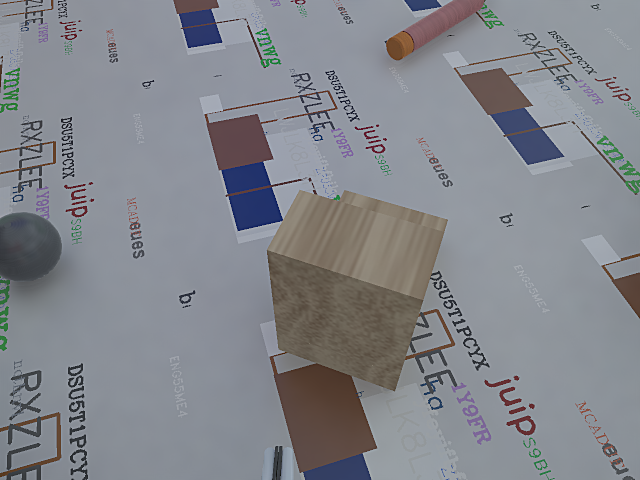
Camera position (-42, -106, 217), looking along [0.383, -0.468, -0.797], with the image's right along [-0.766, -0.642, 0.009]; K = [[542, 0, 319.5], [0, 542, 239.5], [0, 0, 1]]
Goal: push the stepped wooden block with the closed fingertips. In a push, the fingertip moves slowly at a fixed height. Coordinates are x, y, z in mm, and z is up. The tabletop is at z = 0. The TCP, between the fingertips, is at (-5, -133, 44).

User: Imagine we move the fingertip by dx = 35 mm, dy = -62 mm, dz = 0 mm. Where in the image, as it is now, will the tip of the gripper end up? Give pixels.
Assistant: (322, 277)

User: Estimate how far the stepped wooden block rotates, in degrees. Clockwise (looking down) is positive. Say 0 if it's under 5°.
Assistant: 13
